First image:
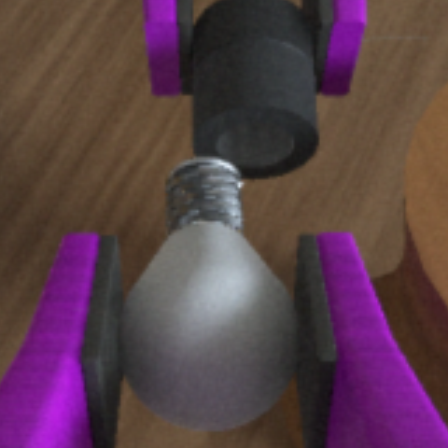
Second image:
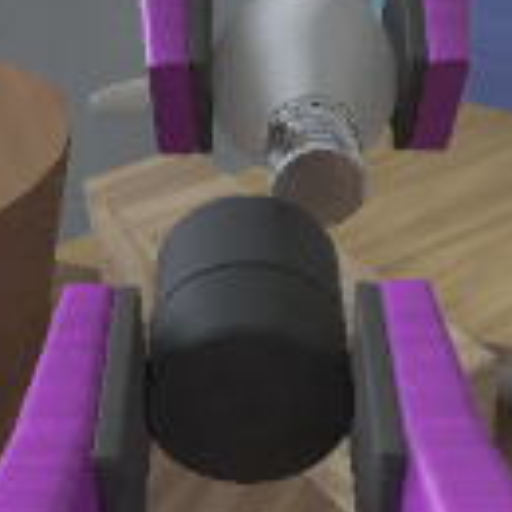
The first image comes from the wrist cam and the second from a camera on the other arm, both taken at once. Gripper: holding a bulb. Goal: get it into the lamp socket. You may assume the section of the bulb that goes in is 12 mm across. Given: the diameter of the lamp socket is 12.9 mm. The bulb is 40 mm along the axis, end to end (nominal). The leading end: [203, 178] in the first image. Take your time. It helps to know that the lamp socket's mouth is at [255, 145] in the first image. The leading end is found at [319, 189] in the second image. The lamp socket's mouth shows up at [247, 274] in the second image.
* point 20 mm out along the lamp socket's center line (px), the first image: [259, 252]
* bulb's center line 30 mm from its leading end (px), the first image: [209, 357]
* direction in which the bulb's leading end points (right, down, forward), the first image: [-0.05, -0.90, 0.44]
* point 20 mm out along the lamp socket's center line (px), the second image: [246, 185]
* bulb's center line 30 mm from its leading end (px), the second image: [301, 72]
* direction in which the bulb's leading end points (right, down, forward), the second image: [0.04, 0.66, -0.75]
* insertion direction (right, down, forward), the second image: [0.01, 0.64, -0.77]
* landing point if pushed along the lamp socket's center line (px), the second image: [324, 234]
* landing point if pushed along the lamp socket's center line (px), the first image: [202, 126]
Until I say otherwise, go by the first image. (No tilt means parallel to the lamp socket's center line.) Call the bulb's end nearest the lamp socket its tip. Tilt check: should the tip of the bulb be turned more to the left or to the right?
right
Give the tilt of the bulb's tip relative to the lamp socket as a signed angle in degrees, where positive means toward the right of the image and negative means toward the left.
-2°
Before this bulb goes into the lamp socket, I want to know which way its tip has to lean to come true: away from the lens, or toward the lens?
Toward the lens
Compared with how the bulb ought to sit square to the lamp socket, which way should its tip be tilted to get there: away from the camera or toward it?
Toward it
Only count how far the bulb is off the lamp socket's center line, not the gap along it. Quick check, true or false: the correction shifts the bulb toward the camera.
False
